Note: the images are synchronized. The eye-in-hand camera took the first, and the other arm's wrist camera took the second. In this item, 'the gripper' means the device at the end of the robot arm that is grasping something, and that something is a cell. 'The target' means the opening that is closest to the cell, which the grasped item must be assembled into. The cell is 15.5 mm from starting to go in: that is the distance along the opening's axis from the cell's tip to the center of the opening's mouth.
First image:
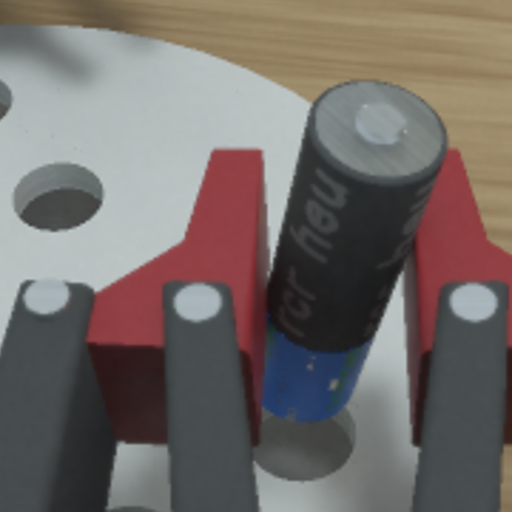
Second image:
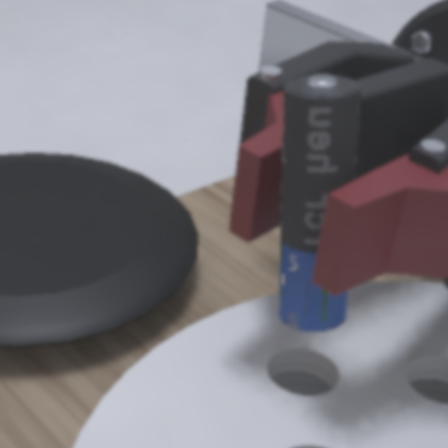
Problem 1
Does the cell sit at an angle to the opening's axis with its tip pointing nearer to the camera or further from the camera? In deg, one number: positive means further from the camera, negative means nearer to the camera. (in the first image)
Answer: 2
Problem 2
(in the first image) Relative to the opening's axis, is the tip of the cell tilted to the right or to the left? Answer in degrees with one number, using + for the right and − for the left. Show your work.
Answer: Tip at (300, 377)
50 mm back along its center line: (379, 127)
If it were straight, that would be at (307, 110)
The difference has a component of 72.1 px to the right
At about 10.08 px/mm, that's 72.1 / 10.08 = 7.2 mm
Its back end leans asin(7.2 / 50) = 8° that way, so its tip points to the left
So: -8
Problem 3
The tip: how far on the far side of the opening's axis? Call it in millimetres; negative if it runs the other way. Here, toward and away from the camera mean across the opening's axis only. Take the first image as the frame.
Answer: 0.0
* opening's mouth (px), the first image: (300, 433)
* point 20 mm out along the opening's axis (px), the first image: (301, 359)
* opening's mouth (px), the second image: (303, 371)
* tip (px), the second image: (312, 316)
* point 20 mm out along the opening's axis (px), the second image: (314, 298)
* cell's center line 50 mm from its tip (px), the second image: (322, 85)
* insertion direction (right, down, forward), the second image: [-0.03, 0.81, 0.58]
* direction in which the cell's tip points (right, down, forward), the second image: [0.04, 0.88, 0.47]
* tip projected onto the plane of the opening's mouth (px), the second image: (303, 371)
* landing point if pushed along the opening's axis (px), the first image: (299, 433)
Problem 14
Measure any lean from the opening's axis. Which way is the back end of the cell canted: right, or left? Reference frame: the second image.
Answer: It's canted left.
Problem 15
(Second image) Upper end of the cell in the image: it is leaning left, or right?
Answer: left
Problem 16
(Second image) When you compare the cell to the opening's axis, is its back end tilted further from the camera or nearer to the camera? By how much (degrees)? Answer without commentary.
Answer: further, 6 degrees
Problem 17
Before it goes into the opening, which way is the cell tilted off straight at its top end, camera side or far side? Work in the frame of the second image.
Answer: Far side
